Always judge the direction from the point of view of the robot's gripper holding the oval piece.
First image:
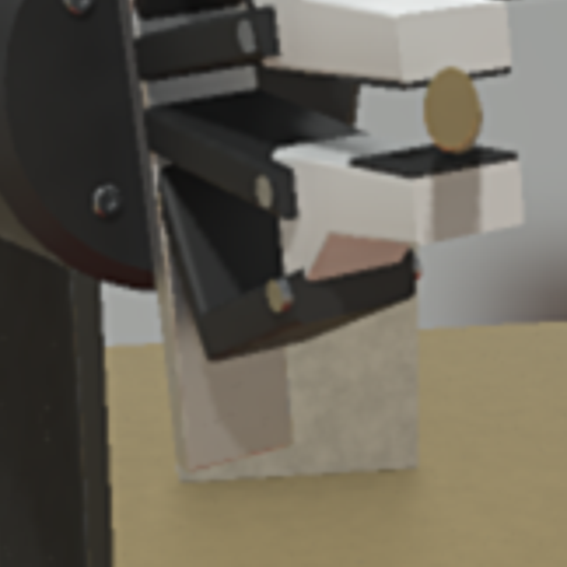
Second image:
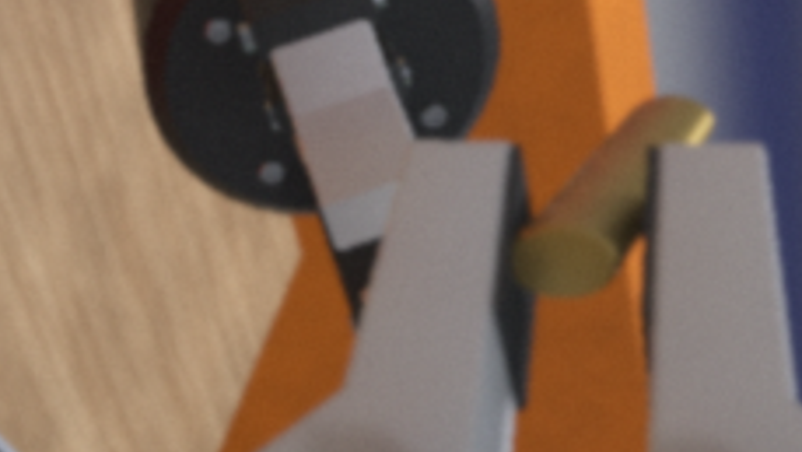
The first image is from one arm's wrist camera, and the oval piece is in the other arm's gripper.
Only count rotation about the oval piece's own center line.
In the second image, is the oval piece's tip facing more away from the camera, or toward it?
Away

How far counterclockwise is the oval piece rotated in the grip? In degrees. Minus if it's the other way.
+8
